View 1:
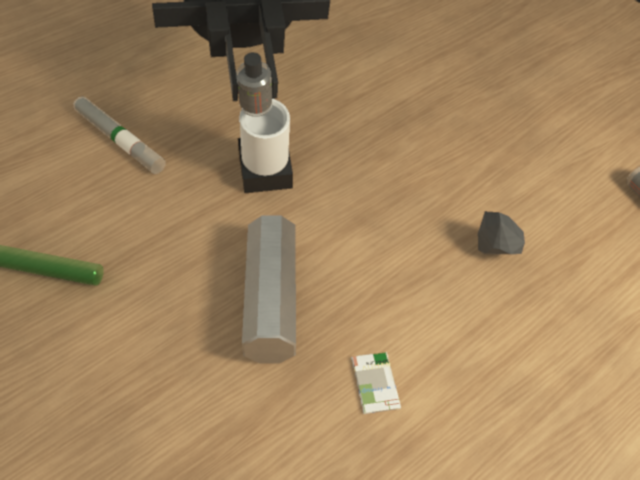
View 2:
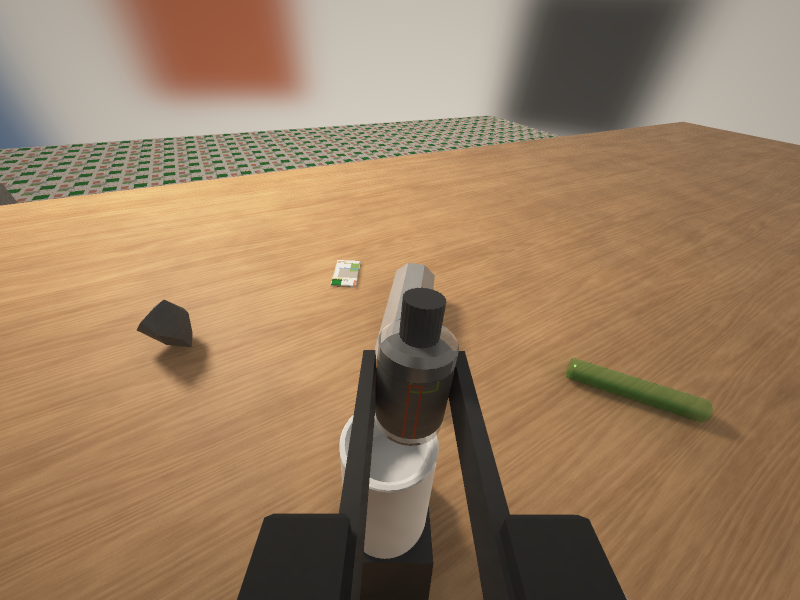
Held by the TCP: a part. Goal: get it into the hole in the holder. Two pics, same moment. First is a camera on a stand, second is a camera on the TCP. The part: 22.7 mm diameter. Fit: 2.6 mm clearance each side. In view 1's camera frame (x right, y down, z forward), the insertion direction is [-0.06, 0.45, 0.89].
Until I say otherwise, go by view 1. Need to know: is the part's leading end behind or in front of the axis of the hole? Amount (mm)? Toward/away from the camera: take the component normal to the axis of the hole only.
0 mm

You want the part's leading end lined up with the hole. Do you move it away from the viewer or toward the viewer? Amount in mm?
0 mm

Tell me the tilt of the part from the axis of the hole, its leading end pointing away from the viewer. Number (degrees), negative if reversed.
0

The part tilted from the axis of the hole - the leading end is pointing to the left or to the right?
Right

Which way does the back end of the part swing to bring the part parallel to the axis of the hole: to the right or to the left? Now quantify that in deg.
Right, 2°
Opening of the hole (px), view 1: (264, 117)
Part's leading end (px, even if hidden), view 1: (256, 105)
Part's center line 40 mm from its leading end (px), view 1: (253, 66)
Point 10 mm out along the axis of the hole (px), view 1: (264, 108)
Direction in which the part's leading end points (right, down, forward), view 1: [-0.03, 0.44, 0.90]
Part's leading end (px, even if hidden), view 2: (407, 418)
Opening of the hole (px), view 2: (389, 439)
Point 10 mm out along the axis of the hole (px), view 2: (390, 421)
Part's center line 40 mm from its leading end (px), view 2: (421, 319)
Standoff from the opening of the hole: 13 mm
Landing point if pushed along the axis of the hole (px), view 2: (405, 442)
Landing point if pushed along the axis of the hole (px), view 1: (256, 116)

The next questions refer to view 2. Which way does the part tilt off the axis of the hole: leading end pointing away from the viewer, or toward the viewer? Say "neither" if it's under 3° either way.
neither
